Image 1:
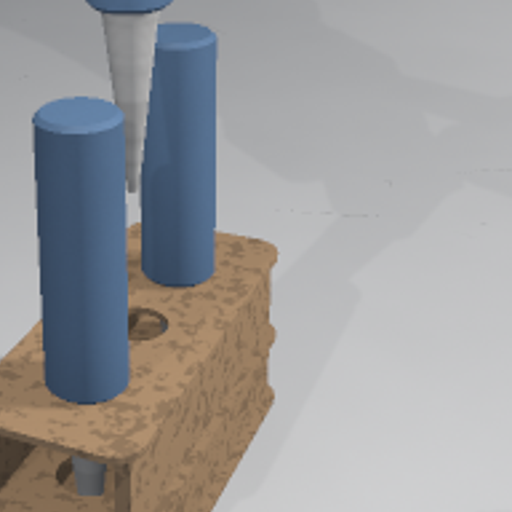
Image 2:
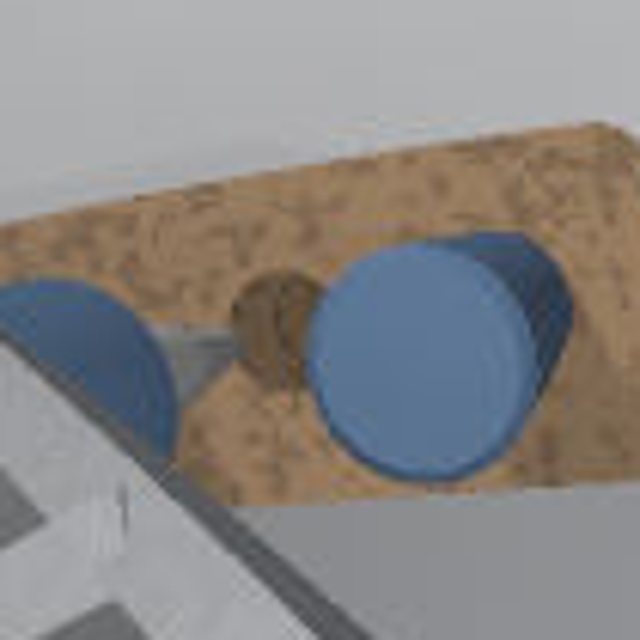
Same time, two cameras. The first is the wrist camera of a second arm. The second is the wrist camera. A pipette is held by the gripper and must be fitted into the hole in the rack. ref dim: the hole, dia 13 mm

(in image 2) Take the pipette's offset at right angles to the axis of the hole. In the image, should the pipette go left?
Yes
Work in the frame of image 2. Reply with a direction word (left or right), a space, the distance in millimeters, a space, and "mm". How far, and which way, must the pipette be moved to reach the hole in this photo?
left 3.2 mm
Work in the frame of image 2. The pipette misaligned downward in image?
No
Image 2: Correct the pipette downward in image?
Yes
